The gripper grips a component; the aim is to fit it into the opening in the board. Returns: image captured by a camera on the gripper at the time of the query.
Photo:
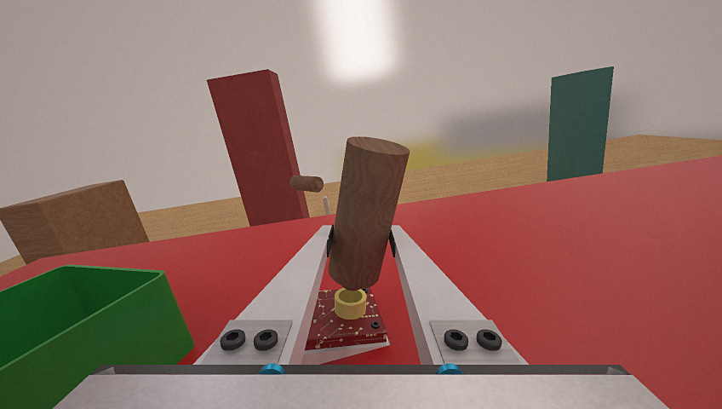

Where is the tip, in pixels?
(351, 282)
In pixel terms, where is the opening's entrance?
(350, 295)
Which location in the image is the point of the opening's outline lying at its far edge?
(350, 288)
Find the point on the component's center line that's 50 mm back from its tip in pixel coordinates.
(366, 207)
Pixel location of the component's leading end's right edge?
(362, 284)
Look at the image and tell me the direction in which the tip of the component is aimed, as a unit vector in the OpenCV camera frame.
[-0.17, 0.89, 0.41]
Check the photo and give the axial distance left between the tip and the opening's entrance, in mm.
12.3 mm
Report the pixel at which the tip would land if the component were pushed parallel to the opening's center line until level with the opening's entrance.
(351, 300)
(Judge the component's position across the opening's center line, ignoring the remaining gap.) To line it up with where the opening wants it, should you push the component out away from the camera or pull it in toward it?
Push out
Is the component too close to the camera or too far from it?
Too close
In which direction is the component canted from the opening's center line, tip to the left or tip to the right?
Left
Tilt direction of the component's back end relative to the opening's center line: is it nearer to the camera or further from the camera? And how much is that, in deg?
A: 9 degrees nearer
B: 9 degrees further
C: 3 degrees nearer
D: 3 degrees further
A
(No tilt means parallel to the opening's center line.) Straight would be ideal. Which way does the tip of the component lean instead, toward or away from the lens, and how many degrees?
Away from the lens, 9°
